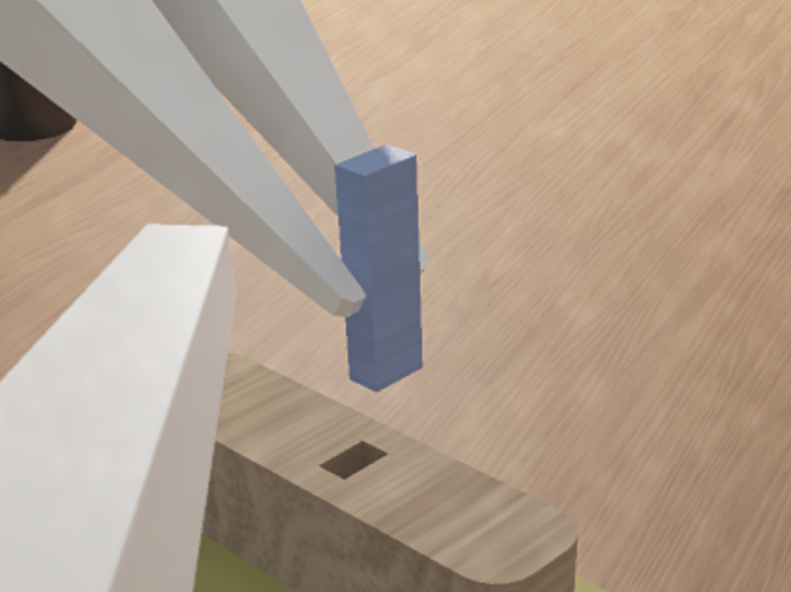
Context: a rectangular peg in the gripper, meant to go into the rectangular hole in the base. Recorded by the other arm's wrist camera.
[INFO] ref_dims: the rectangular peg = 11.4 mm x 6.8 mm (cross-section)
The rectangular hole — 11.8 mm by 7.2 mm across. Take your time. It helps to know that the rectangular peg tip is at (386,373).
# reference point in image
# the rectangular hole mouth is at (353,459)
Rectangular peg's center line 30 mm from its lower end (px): (378,206)
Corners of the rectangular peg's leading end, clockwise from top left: (349,379), (395,355), (422,367), (377,392)
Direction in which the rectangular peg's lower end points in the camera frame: [0.03, 0.76, 0.65]
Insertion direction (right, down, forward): [0.03, 0.76, 0.65]
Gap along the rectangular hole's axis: 22.2 mm
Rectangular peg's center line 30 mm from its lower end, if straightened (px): (378,206)
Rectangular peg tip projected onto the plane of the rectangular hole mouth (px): (391,480)
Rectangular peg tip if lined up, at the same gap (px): (346,354)

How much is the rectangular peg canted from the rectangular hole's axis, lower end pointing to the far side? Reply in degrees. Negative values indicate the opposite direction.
0

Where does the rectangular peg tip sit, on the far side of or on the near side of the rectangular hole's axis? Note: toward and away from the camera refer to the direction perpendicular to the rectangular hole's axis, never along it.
Near side

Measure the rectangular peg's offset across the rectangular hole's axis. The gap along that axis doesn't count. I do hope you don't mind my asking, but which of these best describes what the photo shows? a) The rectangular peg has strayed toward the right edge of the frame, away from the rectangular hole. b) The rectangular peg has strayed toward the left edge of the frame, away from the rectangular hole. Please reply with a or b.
a

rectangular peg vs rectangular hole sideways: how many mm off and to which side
6.9 mm, right
